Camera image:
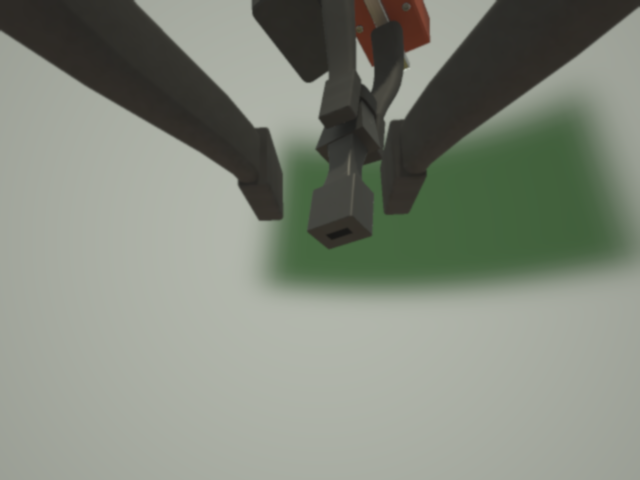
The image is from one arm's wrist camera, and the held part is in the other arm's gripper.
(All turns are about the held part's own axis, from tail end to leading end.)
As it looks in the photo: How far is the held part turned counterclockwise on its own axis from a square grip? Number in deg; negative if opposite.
6
